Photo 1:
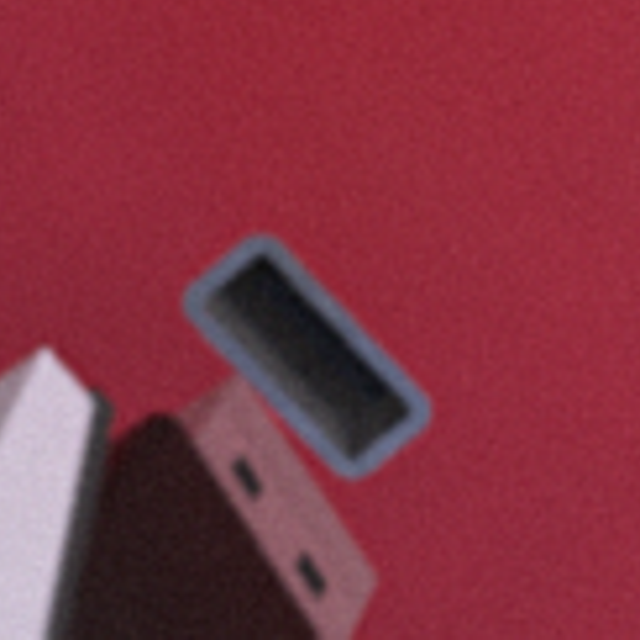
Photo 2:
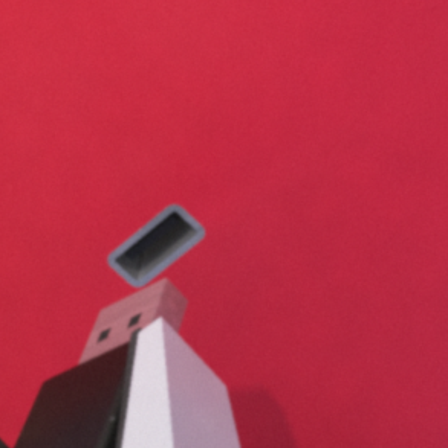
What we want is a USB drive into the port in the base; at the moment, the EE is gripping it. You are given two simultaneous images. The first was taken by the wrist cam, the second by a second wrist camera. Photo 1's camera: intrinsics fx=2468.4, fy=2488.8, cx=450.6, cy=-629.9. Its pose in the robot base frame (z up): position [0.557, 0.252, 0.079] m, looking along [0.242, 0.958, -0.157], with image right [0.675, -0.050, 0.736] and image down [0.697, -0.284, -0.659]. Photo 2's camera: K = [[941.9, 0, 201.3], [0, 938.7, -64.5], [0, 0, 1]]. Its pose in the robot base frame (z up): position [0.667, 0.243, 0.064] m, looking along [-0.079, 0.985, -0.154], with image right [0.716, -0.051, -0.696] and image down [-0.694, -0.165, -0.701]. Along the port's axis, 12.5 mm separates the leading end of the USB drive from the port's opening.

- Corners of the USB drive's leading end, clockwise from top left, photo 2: (99, 309), (166, 276), (189, 300), (122, 332)
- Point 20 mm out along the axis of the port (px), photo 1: (253, 594)
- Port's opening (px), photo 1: (307, 356)
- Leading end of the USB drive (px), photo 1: (275, 497)
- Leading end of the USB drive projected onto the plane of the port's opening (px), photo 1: (307, 357)
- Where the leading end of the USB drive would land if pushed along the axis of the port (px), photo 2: (155, 246)
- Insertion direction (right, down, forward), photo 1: [0.07, -0.16, 0.98]
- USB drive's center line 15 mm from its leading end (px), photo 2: (107, 404)
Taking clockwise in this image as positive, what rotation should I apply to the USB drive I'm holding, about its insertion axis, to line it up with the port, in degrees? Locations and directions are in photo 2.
-5°
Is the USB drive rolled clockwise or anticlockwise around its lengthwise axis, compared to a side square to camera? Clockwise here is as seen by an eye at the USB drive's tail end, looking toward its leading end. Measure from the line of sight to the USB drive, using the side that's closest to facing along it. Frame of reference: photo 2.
Clockwise
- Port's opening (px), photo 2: (155, 246)
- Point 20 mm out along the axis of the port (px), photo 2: (135, 345)
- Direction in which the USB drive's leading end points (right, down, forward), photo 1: [0.21, 0.00, 0.98]
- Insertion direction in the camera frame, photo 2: [0.07, -0.28, 0.96]
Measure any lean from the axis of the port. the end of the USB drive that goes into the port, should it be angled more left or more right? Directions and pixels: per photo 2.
left
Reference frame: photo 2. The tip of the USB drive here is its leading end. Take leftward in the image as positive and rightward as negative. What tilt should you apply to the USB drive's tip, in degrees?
7°
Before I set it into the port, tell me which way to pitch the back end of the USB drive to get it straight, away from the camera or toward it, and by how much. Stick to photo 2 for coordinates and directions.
Toward the camera by 10°
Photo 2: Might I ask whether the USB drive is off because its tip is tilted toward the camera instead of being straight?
Yes
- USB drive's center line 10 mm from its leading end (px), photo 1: (214, 595)
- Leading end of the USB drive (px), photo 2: (144, 304)
